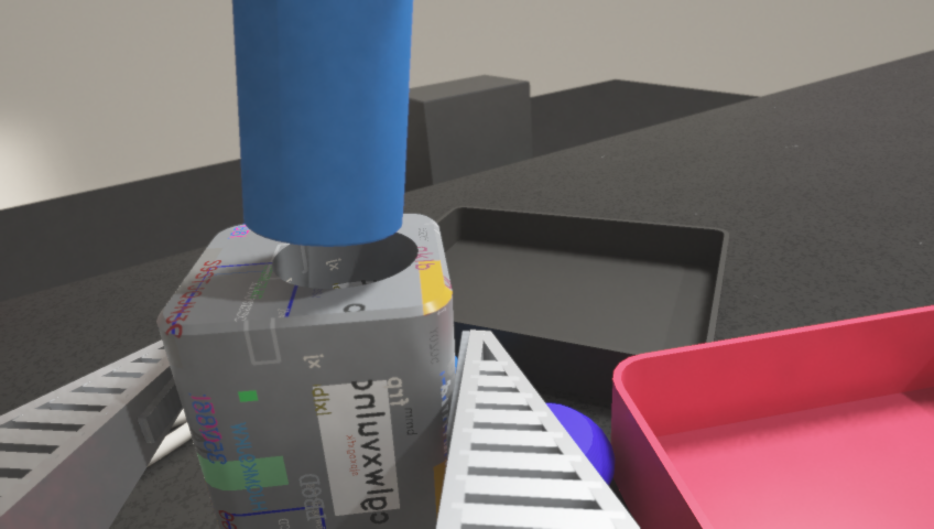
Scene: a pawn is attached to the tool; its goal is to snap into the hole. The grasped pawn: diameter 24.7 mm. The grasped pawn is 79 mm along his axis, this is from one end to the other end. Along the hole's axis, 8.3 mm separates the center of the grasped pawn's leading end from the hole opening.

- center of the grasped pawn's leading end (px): (325, 222)
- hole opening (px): (346, 254)
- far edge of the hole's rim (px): (342, 228)
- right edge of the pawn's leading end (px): (398, 223)
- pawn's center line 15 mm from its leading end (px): (325, 128)
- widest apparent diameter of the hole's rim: 146 px
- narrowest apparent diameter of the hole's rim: 59 px
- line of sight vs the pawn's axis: 73.0°
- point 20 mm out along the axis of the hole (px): (332, 142)
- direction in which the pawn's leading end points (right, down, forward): [-0.09, 0.93, 0.35]
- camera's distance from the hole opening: 10.3 cm
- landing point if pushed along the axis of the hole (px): (332, 268)
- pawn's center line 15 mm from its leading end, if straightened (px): (312, 129)
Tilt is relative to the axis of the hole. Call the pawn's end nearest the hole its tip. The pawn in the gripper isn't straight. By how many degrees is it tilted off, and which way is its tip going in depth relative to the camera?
3.5°, tip toward the camera
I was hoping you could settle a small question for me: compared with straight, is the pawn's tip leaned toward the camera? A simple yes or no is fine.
Yes
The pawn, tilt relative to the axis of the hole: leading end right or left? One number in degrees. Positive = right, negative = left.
-7.4
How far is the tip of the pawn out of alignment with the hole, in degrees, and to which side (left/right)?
7.4 degrees, left
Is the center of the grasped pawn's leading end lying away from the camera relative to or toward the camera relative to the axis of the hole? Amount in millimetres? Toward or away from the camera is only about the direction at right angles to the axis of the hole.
toward, 4.8 mm
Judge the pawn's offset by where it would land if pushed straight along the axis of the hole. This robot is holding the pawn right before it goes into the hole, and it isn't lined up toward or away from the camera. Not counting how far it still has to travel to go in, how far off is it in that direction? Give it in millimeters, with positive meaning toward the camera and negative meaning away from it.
+4.8 mm
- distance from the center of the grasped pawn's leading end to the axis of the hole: 5.5 mm
